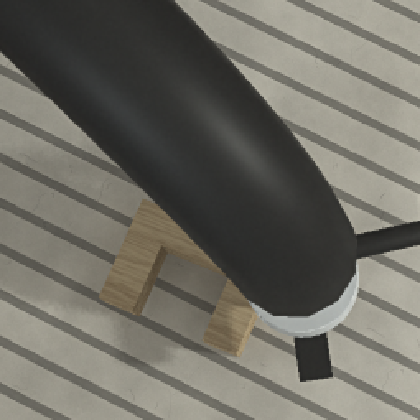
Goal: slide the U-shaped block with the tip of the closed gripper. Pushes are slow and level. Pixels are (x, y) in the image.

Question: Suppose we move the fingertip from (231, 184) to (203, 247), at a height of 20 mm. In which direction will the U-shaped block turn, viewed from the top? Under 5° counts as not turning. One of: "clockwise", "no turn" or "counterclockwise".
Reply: no turn
